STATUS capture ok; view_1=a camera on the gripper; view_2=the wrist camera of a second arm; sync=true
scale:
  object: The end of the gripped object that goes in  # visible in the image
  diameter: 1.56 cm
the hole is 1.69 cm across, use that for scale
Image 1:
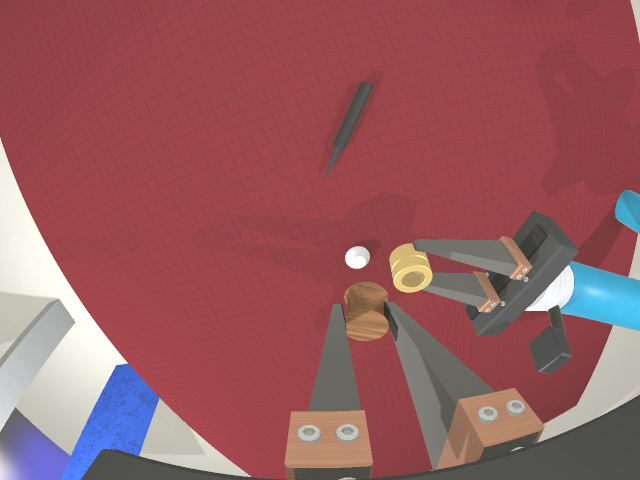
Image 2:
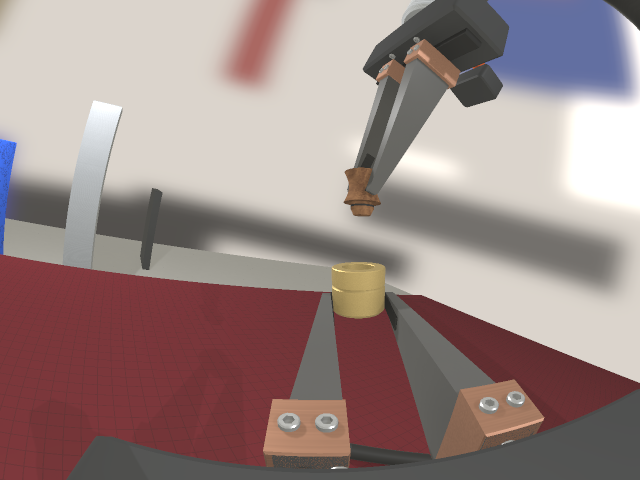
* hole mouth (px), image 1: [413, 279]
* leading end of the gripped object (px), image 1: [366, 288]
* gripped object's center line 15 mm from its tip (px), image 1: [365, 307]
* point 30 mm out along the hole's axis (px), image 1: [421, 314]
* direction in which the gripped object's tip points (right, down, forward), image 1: [0.15, -0.55, 0.82]
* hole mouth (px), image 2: [358, 266]
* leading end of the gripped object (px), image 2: [361, 215]
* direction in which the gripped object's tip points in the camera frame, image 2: [-0.05, 1.00, -0.05]
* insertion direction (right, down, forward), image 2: [0.02, 0.99, 0.10]
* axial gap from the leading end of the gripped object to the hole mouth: 25.4 mm
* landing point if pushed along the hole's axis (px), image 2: [362, 254]
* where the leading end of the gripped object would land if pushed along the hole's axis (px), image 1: [363, 258]
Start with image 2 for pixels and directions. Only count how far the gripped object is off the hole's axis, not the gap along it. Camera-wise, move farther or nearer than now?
Nearer
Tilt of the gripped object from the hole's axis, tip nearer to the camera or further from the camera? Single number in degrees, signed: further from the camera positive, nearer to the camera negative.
-9.1
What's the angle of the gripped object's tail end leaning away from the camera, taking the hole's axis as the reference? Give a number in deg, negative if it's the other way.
9.1
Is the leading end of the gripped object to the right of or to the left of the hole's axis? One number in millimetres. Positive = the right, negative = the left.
2.2
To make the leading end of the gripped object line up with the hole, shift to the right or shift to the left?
left
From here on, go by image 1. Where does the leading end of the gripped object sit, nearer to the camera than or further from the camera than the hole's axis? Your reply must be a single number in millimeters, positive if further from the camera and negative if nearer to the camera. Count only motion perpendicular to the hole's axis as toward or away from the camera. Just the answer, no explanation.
-30.0
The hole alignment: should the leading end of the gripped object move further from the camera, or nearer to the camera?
further
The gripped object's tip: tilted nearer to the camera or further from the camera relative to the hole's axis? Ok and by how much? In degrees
8.1° further
